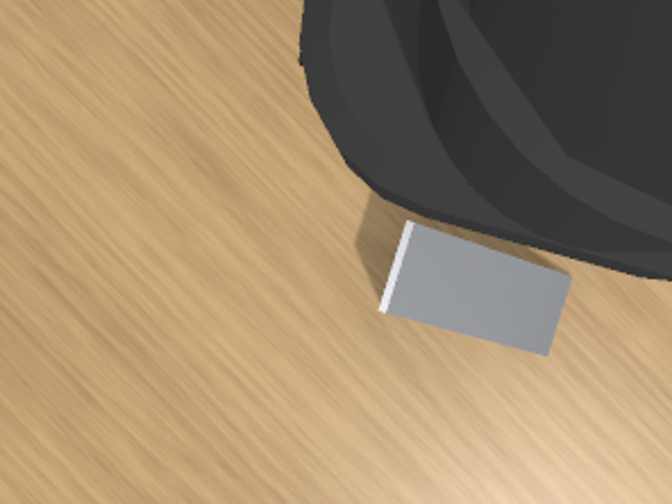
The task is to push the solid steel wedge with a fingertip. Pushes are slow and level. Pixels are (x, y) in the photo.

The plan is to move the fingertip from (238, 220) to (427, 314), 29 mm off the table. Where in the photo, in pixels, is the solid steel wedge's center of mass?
(454, 283)

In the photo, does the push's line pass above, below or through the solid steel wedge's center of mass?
Below it

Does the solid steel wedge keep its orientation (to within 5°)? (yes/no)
no
